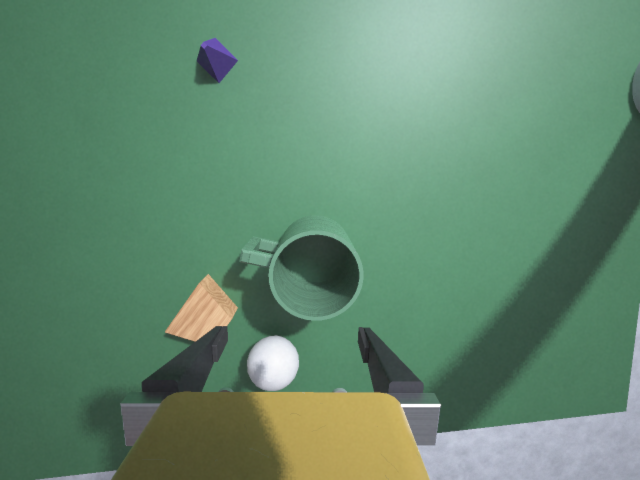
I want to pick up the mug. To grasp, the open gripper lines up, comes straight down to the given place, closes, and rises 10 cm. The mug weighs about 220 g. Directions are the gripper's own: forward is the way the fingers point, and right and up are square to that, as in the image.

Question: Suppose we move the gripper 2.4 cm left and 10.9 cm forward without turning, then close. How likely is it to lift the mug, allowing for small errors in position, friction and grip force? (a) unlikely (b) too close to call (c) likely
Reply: a

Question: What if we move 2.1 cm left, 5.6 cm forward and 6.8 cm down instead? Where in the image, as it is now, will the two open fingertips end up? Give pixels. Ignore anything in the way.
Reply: [222, 380] and [311, 380]

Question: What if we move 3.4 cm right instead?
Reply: [299, 333] and [427, 335]
